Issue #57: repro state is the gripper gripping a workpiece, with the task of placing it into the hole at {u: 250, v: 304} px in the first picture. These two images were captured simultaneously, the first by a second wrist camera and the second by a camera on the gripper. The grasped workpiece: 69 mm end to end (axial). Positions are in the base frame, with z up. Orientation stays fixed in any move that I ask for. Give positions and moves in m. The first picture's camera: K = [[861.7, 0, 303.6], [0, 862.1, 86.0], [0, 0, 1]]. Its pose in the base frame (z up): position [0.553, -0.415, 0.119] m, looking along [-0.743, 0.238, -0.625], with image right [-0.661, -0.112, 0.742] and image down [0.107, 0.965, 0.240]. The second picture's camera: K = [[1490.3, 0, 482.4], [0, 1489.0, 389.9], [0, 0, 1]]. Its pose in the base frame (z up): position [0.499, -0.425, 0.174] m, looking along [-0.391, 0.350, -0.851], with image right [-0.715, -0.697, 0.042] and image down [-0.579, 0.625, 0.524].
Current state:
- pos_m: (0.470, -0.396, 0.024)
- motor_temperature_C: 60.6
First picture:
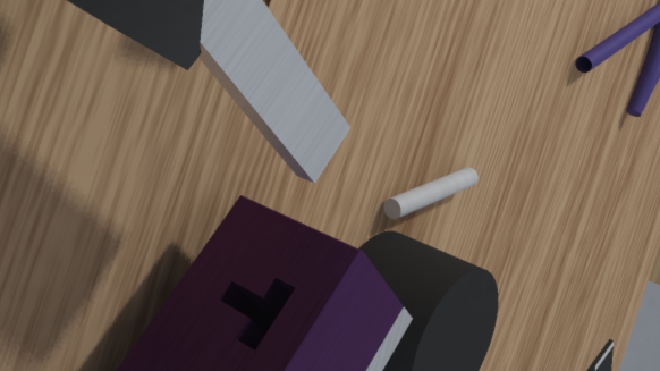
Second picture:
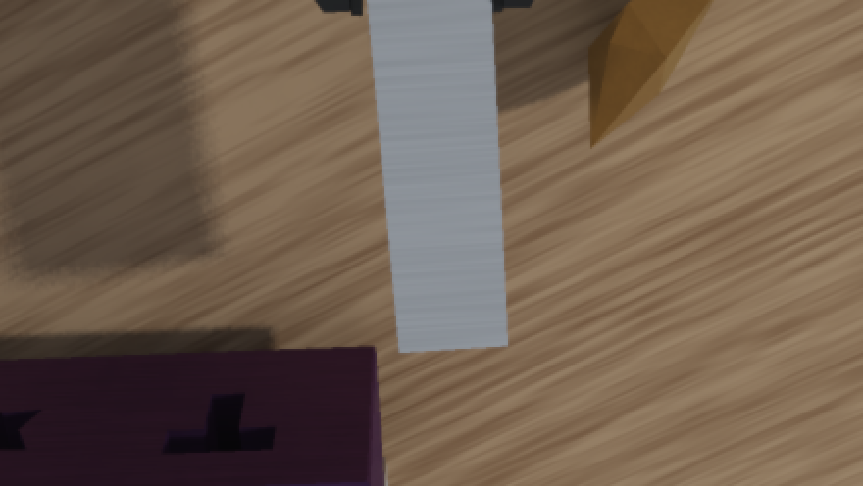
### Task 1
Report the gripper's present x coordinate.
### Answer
0.470 m
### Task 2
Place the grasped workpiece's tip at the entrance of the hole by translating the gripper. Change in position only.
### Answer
(0.011, 0.028, 0.000)
